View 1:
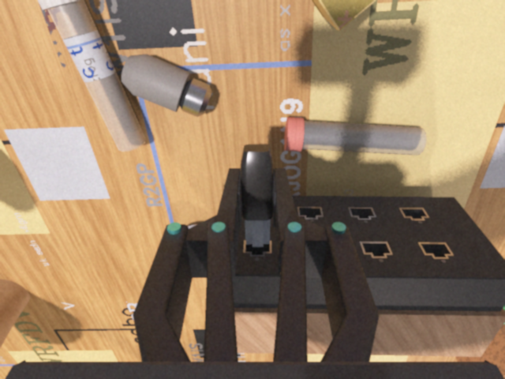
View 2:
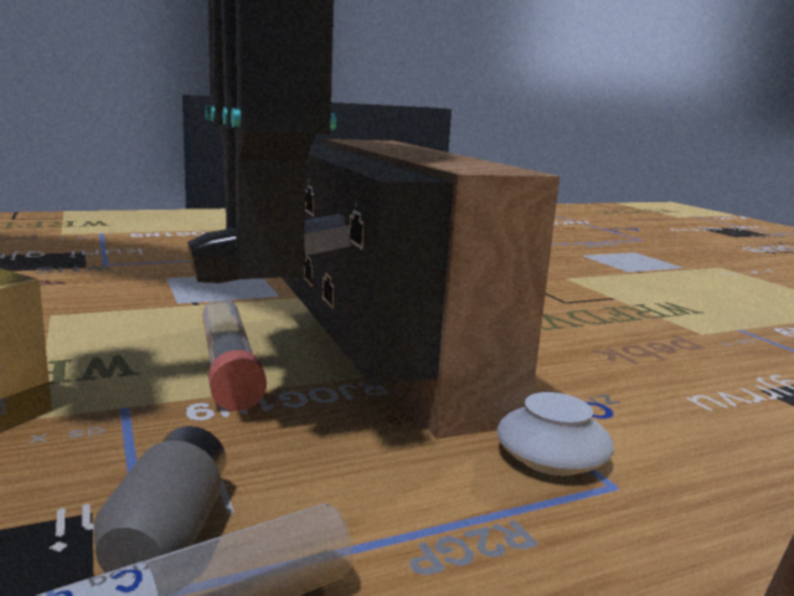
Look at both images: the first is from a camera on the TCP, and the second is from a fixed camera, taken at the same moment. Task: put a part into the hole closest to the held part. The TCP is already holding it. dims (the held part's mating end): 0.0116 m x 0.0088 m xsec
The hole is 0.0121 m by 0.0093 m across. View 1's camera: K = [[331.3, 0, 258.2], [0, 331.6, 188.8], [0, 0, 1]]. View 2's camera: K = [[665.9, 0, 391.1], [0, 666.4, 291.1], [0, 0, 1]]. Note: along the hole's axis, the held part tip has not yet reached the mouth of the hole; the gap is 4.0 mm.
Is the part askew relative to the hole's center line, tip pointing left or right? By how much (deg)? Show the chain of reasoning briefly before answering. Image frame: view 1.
Tip at (257, 240)
30 mm back along its center line: (256, 184)
If it were straight, that would be at (257, 189)
The difference has a component of 0.9 px left
At about 2.25 px/mm, that's 0.9 / 2.25 = 0.4 mm
Its rear end leans asin(0.4 / 30) = 1° that way, so its tip points right
Final answer: 1° right

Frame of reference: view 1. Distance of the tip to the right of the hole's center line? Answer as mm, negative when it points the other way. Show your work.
Tip at (257, 240), hole at (257, 246)
Gap along the axis ≈ 4.0 mm
Pushed straight in, it lands at (257, 246)
Its miss has a component of 0.3 px right
Scale that way ≈ 2.02 px/mm
Offset = 0.3 / 2.02 = 0.1 mm
Final answer: 0.1

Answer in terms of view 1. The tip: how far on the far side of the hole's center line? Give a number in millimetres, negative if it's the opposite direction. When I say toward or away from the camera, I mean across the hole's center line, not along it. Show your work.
View 1: tip at (257, 240), hole at (257, 246)
View 2: tip at (344, 232), hole at (356, 231)
Let g be the gap along the axis, d the offset away from view 1's camera, and s the offset to the right in view 1
s ≈ 0.2 mm
In view 1 it looks 2.9 mm out along the axis: 0.72 g + 0.69 d = 2.9
In view 2 it looks 0.1 mm across the axis (down is positive): 0.98 d - 0.18 s = 0.1
Solving: g = 3.9 mm, d = 0.1 mm
Final answer: 0.1

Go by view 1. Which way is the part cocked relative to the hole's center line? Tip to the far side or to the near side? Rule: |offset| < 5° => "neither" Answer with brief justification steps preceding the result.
Tip at (257, 240)
30 mm back along its center line: (256, 184)
If it were straight, that would be at (257, 189)
The difference has a component of 6.2 px to the far side
At about 1.25 px/mm, that's 6.2 / 1.25 = 5.0 mm
Its rear end leans asin(5.0 / 30) = 10° that way, so its tip points to the near side
Final answer: Near side

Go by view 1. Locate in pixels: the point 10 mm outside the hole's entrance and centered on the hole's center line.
(257, 231)

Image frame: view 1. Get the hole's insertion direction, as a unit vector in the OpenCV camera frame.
[0.00, 0.83, 0.56]

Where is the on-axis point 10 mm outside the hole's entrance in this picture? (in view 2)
(325, 232)

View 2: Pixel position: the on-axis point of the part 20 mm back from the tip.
(282, 244)

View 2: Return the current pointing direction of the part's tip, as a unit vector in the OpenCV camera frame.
[0.92, -0.21, 0.33]

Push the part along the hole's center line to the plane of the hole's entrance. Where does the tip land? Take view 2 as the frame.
(356, 232)
